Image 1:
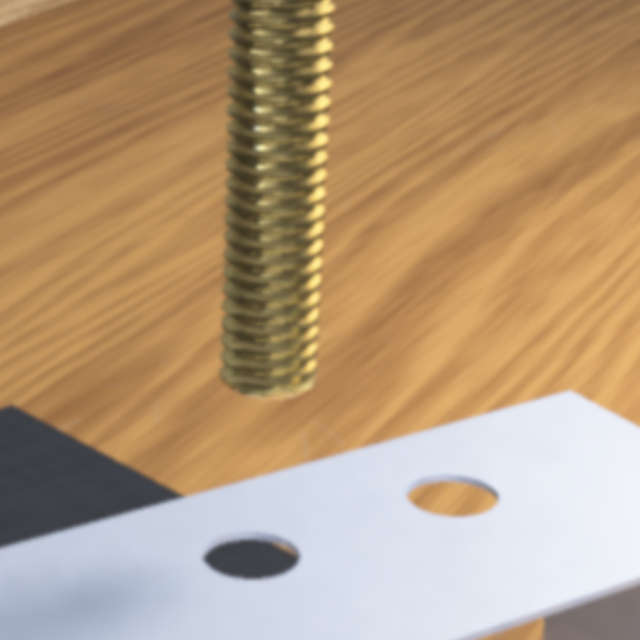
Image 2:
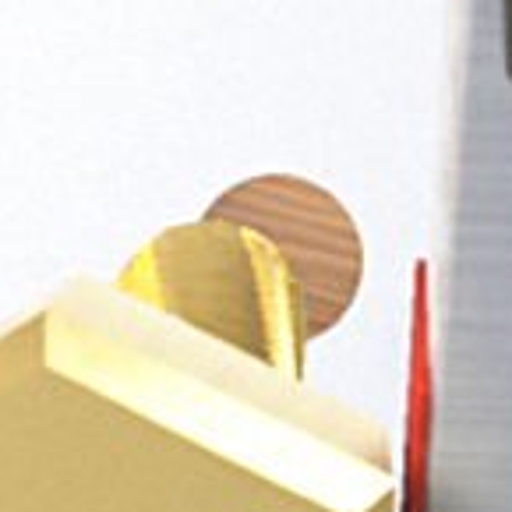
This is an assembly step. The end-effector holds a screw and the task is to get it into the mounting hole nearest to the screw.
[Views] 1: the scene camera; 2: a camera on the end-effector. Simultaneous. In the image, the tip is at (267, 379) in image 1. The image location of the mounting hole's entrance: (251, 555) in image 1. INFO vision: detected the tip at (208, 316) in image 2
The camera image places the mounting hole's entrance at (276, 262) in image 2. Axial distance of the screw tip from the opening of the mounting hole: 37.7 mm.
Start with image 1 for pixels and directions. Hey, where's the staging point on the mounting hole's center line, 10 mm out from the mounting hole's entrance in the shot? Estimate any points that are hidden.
(251, 512)

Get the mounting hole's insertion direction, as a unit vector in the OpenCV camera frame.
[0.01, 0.90, 0.43]

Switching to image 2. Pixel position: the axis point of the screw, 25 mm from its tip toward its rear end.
(194, 356)

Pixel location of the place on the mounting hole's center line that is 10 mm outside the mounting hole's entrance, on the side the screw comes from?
(274, 274)

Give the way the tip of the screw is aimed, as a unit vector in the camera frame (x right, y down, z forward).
[0.00, -0.29, 0.96]

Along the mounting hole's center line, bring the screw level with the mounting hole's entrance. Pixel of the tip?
(224, 264)

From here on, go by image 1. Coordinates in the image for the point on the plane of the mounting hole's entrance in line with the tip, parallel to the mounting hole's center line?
(264, 543)

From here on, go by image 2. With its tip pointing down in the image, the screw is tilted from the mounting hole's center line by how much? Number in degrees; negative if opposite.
1.1

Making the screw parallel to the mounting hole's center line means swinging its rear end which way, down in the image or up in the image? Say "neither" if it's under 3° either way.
neither
